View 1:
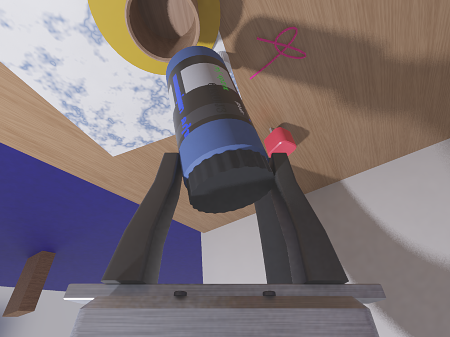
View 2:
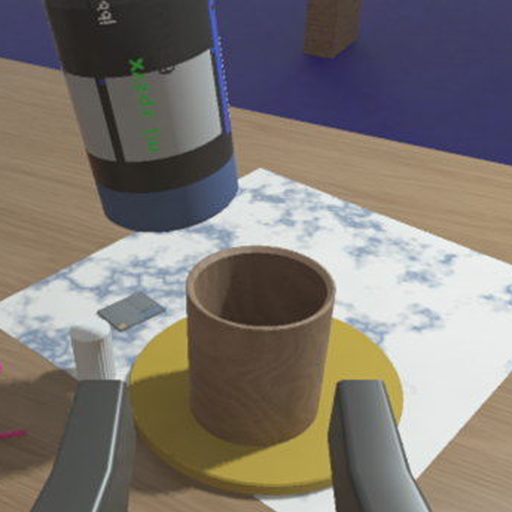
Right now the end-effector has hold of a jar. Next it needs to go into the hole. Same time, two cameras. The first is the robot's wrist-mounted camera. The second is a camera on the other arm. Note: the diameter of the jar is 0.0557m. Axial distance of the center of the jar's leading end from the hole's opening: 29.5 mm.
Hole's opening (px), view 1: (163, 26)
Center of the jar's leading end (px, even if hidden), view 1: (196, 76)
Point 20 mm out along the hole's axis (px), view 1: (162, 35)
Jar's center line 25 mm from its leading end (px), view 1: (201, 92)
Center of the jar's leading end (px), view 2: (171, 199)
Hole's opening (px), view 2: (261, 283)
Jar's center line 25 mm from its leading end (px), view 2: (158, 138)
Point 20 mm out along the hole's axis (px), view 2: (263, 241)
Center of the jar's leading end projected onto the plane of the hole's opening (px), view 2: (174, 263)
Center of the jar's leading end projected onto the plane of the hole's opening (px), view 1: (195, 61)
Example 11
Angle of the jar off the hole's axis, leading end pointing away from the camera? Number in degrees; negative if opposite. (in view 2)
0
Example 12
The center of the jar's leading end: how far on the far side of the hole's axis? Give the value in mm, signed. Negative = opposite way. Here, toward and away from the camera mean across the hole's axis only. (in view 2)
15.2
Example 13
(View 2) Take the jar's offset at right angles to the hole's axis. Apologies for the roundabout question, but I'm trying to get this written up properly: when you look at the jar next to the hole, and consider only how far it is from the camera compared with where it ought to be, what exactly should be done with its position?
Move it closer to the camera
